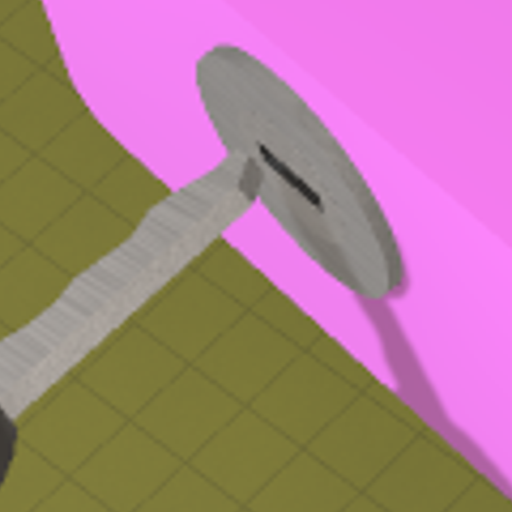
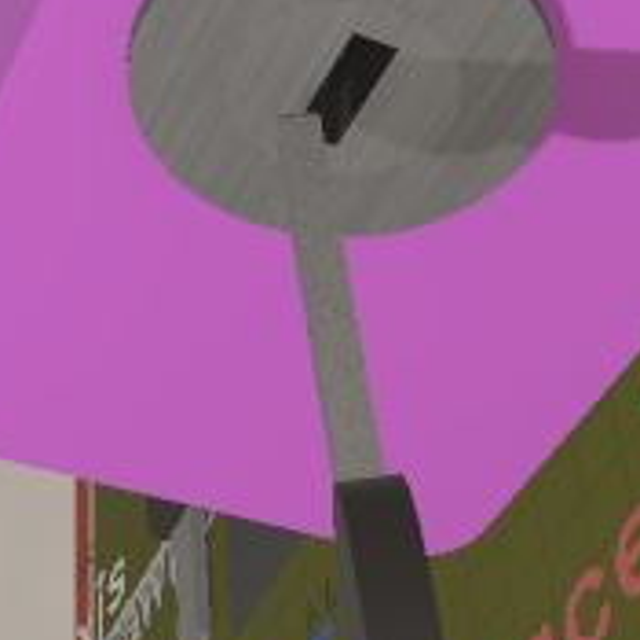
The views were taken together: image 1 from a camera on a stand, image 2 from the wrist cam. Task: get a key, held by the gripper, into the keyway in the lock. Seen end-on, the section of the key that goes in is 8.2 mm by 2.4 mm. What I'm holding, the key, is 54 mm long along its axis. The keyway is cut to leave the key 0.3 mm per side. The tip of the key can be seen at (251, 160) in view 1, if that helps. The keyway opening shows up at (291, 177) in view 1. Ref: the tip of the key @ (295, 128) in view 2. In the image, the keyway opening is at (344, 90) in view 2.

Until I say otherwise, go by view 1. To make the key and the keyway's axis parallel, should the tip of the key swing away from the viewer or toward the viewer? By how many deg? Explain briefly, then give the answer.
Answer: If it were straight, the key would be seen about 75° from end-on
It's seen about 80° from end-on
Its rear end leans 80 - 75 = 5° away from the viewer, so its tip points toward the viewer
Answer: away, 5°
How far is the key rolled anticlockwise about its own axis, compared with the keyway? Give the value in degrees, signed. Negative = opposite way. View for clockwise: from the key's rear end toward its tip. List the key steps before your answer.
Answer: Across its tip, its midline runs from (243, 150) to (258, 170)
Matched to the keyway, that would run from (247, 153) to (255, 168)
So it's rolled about 27° anticlockwise
Answer: 27
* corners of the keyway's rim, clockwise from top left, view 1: (256, 139), (319, 194), (326, 215), (263, 160)
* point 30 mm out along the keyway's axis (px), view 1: (6, 396)
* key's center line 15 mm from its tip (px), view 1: (117, 280)
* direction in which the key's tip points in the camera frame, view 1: [0.70, -0.62, 0.36]
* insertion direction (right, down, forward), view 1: [0.72, -0.54, 0.44]
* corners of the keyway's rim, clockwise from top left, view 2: (353, 31), (399, 48), (336, 146), (291, 131)
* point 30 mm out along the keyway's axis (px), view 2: (364, 492)
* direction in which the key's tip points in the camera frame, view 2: [-0.20, -0.82, 0.53]
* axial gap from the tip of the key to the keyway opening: 2.0 mm
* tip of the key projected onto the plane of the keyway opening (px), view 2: (295, 105)
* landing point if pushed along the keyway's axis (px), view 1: (269, 146)
